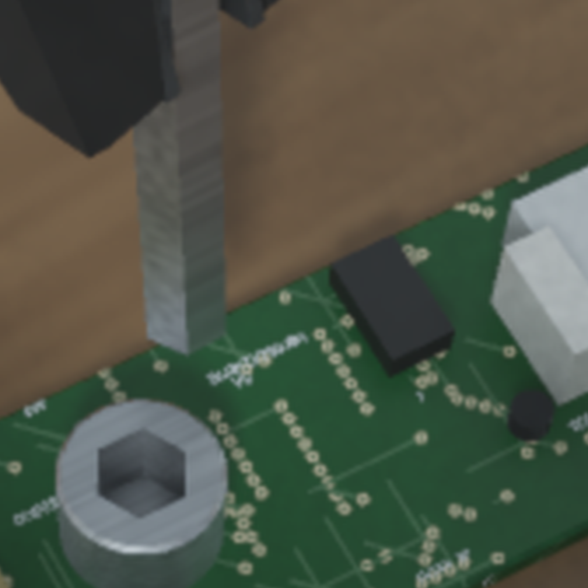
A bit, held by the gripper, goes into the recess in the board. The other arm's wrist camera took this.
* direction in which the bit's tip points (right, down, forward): [0.02, 0.43, 0.90]
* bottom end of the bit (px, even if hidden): (186, 320)
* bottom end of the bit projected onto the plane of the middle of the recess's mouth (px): (185, 361)
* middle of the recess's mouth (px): (141, 473)
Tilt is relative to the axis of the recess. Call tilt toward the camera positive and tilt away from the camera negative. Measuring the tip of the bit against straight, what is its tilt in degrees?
+5.3°
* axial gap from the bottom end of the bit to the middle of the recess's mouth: 6.2 mm
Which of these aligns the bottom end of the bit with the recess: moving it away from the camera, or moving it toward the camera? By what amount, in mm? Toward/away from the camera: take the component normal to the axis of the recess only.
toward, 9.6 mm
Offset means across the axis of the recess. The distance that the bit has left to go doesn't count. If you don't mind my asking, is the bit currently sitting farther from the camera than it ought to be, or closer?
farther
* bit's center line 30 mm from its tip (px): (173, 46)
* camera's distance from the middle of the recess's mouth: 19.7 cm
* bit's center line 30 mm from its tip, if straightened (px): (193, 81)
